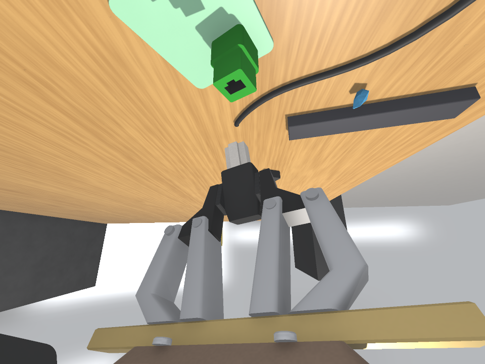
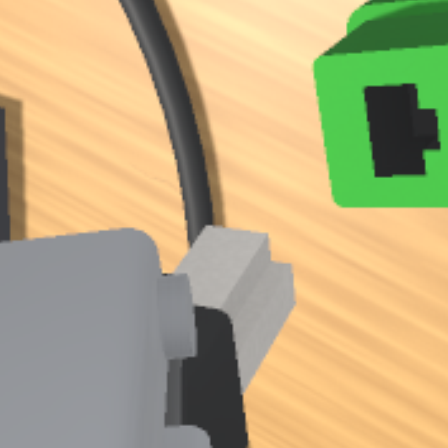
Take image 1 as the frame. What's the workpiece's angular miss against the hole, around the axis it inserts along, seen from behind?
9 degrees clockwise
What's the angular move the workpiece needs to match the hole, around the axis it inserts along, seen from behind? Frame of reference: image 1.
9 degrees counterclockwise
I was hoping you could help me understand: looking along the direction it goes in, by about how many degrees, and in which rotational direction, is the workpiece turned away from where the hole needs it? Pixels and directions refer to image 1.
9° clockwise
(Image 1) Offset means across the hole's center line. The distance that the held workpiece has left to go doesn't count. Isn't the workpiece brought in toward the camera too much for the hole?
No
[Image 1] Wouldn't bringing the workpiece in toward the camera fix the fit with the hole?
Yes
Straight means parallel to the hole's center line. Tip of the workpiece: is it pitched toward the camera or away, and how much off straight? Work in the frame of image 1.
Away, 7°
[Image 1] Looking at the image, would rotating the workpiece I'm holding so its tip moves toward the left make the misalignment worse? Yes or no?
Yes
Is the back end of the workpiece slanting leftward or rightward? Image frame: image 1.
It slants rightward.
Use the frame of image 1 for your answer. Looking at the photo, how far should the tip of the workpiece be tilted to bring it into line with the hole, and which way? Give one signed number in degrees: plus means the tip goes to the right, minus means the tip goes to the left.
7°
